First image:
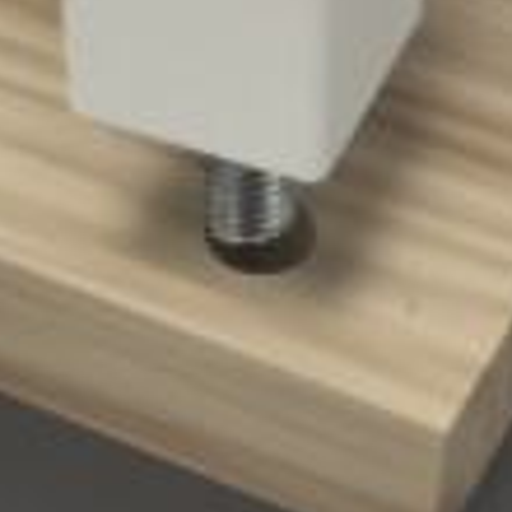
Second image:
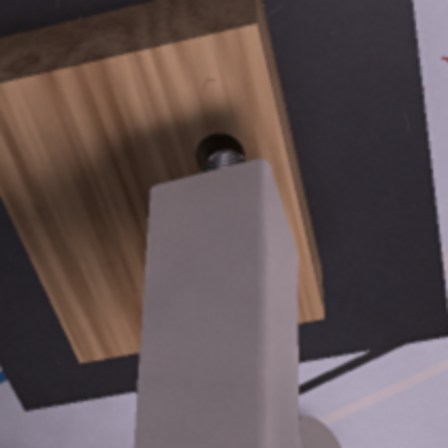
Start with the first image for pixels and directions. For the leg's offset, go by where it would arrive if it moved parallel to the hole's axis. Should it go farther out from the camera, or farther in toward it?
Farther out from the camera, 1 mm.
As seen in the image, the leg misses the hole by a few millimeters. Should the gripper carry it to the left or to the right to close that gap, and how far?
To the right, 1 mm
